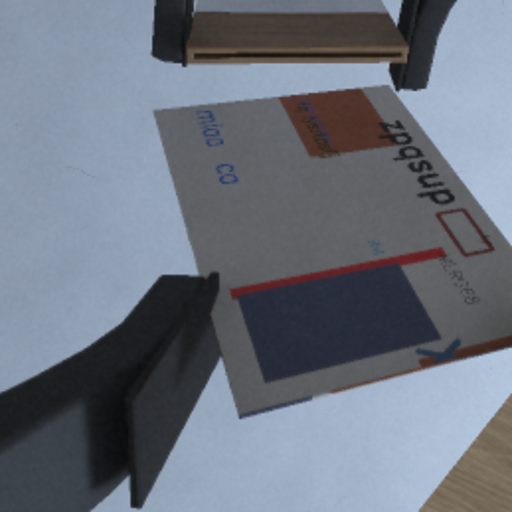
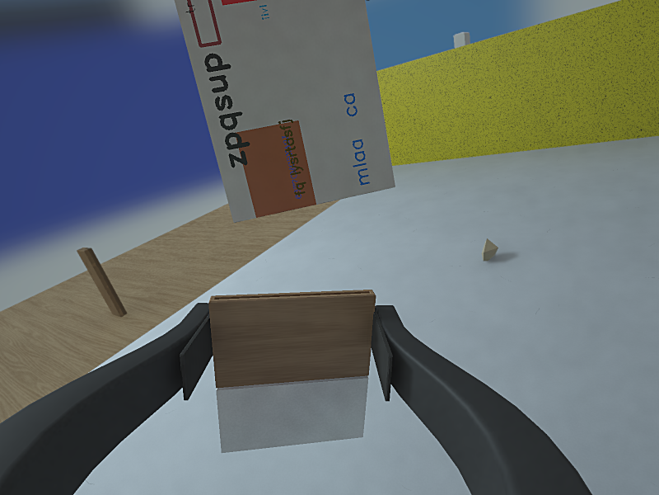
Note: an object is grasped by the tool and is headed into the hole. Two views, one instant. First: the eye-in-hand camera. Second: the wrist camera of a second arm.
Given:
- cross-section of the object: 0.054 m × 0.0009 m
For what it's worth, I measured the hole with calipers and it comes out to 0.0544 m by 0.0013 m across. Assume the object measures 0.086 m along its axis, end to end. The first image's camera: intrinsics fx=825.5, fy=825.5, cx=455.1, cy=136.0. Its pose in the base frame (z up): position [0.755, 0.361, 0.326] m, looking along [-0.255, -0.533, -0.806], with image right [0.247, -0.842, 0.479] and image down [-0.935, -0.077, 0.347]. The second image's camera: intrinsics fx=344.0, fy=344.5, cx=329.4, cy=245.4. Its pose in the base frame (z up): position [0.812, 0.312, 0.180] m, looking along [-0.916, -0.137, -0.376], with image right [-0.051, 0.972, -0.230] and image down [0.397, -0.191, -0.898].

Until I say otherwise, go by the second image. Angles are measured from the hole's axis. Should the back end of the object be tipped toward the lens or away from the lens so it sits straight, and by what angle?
Toward the lens, 8°
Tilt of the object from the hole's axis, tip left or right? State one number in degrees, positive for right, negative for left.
13
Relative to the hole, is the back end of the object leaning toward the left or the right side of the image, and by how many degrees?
Toward the left side, 13 degrees
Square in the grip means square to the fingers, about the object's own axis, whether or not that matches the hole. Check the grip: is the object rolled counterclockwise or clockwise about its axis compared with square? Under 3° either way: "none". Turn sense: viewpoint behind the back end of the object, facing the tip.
Clockwise
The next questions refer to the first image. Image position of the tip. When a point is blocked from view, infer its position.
(277, 98)
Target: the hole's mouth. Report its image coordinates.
(300, 55)
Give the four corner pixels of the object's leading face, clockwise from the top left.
(159, 109), (383, 84), (382, 88), (160, 112)
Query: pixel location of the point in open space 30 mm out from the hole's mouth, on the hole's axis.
(307, 93)
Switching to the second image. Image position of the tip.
(316, 204)
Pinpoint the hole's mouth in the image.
(295, 295)
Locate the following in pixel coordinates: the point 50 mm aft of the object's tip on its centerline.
(281, 38)
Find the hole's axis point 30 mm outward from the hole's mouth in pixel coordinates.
(295, 211)
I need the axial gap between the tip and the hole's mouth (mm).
32 mm
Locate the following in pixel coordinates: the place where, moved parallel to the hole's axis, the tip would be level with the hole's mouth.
(314, 294)
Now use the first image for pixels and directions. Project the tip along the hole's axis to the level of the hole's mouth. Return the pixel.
(274, 55)
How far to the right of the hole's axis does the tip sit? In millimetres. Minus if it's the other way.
-7
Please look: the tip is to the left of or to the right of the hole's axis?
Left
